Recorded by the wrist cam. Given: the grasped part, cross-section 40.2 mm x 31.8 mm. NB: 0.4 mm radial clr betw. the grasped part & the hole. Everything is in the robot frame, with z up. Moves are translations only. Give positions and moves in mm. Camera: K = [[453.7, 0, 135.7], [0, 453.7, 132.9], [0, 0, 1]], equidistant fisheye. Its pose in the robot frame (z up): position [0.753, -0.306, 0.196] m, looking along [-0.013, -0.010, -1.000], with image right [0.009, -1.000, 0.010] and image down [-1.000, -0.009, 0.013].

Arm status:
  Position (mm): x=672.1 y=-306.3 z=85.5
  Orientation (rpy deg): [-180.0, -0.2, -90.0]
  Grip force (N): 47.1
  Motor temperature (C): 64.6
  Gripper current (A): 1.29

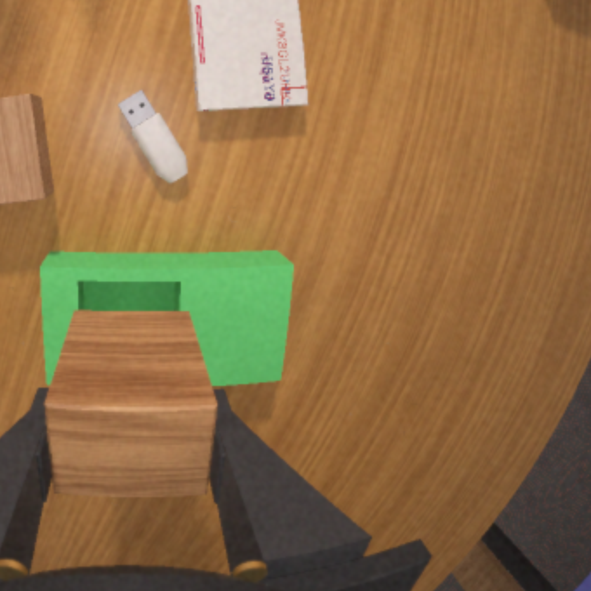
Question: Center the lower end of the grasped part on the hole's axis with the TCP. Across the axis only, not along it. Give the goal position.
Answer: x=674.8 y=-305.3 z=85.5

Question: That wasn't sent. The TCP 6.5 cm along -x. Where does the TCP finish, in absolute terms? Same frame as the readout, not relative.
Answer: x=607.1 y=-306.3 z=85.5
